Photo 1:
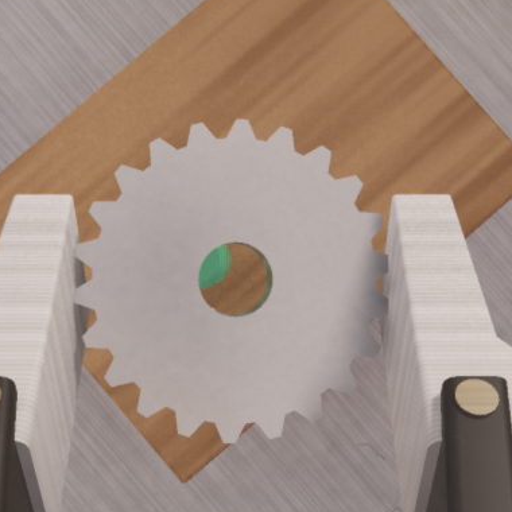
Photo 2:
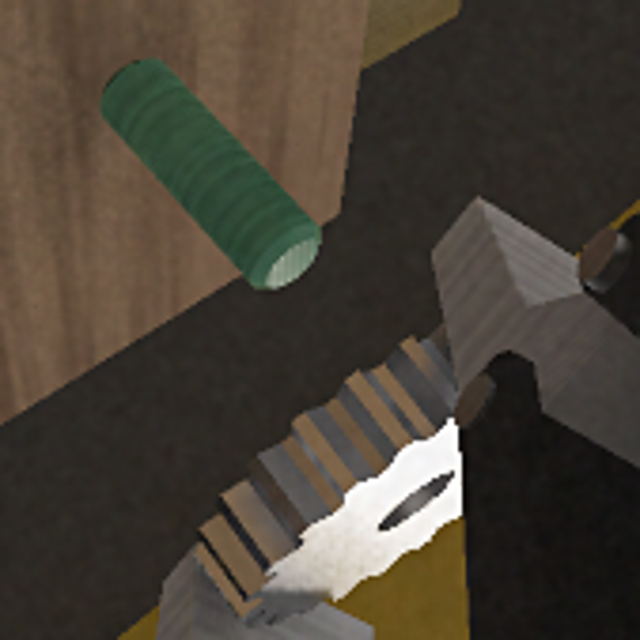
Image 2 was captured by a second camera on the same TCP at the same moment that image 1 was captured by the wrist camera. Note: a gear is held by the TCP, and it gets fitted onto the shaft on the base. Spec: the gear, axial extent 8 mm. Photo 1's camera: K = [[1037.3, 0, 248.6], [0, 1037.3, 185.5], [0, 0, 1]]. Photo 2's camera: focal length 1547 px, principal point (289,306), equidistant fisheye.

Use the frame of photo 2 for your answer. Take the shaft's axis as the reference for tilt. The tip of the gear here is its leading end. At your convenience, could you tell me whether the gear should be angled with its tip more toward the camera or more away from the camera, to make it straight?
Away
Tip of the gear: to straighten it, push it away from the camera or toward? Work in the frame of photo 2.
Away
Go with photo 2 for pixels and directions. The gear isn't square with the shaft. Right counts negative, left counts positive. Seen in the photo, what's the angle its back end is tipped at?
4°
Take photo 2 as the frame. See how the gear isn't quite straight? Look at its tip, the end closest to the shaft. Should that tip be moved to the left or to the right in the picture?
Left
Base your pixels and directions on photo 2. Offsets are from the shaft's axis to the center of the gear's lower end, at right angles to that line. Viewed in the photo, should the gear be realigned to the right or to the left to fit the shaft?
Right
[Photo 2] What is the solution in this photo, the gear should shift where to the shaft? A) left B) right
B
